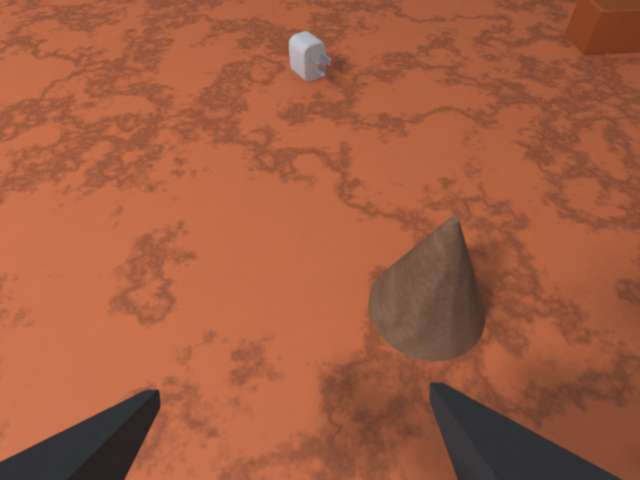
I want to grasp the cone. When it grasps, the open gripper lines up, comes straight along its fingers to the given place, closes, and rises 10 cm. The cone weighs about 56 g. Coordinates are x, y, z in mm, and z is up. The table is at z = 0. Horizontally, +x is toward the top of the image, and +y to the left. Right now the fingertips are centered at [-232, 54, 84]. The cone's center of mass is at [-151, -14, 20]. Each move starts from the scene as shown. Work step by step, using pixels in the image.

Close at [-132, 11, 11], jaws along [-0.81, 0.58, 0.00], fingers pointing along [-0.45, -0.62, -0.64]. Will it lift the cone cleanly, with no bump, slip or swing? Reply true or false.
Open fingertips: [341, 320] and [415, 224]
Their height above the table: 11 mm
Way in: clear.
Between the pads: nothing. They close 2 mm short of it.
Answer: false

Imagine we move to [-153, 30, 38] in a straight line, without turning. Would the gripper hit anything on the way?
Path of the gripper's tip: [294, 394] to [353, 271]
Height above the table: 84 mm to 38 mm
After 79 mm, a finger hits the cone at [440, 278].
Answer: Yes

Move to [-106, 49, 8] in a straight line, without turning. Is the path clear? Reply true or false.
Path of the gripper's tip: [294, 394] to [317, 239]
Height above the table: 84 mm to 8 mm
After 94 mm, a finger hits the cone at [402, 278].
Answer: false

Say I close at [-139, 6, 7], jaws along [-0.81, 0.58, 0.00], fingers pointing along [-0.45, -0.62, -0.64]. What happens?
Open fingertips: [352, 336] and [424, 238]
Their height above the table: 7 mm
Way in: clear.
The fingers overlap it by 8 mm from their tips.
They meet a corner or a slope.
That's too steep for friction to hold.
Answer: It slips out as the fingers close.

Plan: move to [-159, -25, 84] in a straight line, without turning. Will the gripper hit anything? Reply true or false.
Path of the gripper's tip: [294, 394] to [490, 217]
Height above the table: 84 mm to 84 mm
Nothing is in the way.
Answer: false

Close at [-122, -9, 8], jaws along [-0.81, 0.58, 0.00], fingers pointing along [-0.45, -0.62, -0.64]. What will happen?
Open fingertips: [377, 307] and [442, 216]
Their height above the table: 8 mm
Way in: a finger hits the cone at [378, 306].
Answer: A finger hits the cone on the way in.
